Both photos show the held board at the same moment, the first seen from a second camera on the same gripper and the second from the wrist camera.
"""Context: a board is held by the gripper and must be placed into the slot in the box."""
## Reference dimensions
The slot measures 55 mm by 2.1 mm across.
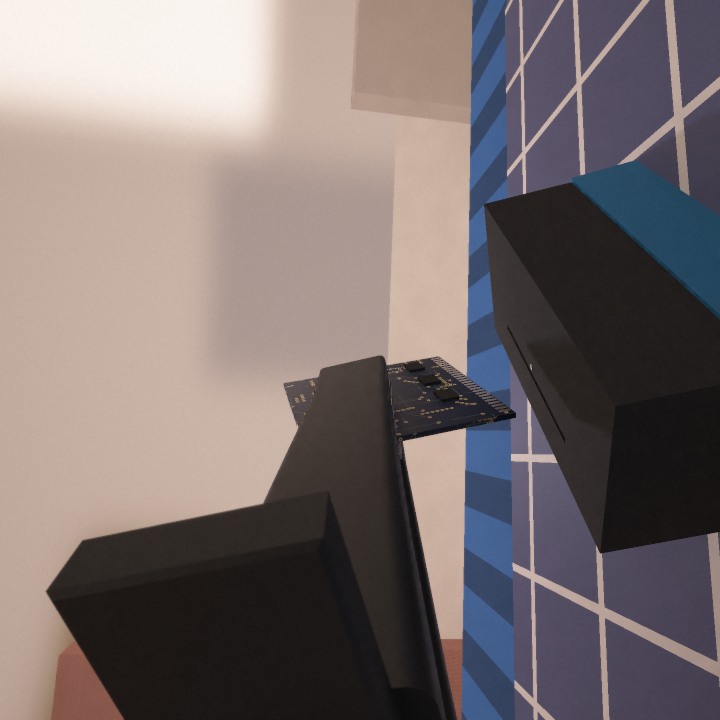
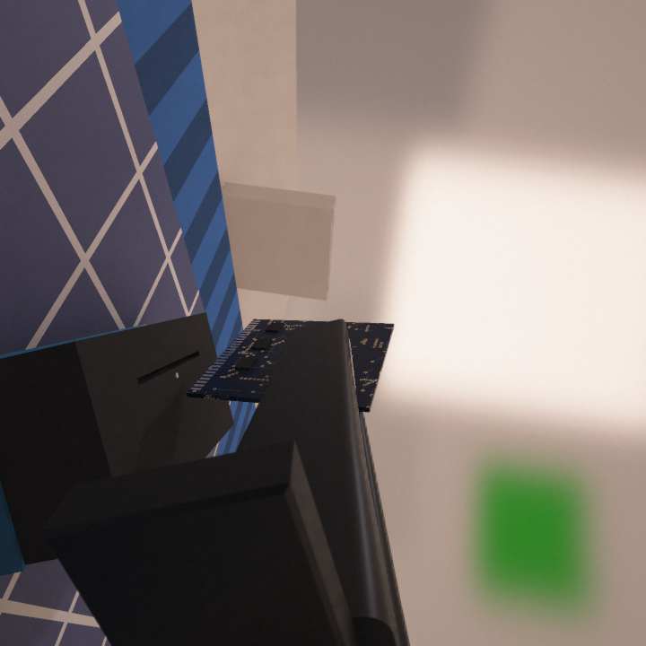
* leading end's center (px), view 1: [472, 382]
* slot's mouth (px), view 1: [532, 376]
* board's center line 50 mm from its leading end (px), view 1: [320, 410]
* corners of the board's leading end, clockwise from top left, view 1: [440, 356], [515, 411], [515, 416], [440, 360]
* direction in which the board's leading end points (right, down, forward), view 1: [0.96, -0.16, 0.21]
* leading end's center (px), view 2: [224, 352]
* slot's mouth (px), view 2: [173, 365]
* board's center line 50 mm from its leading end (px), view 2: [359, 359]
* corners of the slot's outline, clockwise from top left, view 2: [137, 378], [198, 350], [199, 355], [139, 385]
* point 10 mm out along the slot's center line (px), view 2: [199, 359]
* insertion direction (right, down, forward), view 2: [-0.97, 0.22, 0.09]
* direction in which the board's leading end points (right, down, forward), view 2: [-0.96, -0.03, 0.27]
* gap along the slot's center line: 18 mm
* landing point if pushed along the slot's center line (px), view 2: [176, 363]
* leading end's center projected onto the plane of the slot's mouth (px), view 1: [529, 369]

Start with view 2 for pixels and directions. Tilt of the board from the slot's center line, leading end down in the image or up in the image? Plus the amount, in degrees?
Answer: up, 14.2°

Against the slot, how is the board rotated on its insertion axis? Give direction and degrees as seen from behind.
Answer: Anticlockwise 19.0°

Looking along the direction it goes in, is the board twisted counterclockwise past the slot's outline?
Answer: Yes.

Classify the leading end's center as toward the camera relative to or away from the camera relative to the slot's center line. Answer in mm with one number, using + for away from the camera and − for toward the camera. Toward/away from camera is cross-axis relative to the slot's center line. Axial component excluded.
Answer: 3

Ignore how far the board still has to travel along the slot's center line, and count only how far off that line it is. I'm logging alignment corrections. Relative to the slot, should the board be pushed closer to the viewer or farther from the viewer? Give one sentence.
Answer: It should be pushed closer to the viewer.

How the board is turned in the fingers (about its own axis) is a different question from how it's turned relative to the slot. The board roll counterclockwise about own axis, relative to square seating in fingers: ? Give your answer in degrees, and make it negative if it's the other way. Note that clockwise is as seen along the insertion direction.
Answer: 0.8

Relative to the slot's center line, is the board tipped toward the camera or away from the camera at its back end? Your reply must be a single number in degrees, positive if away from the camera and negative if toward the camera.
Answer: -10.7
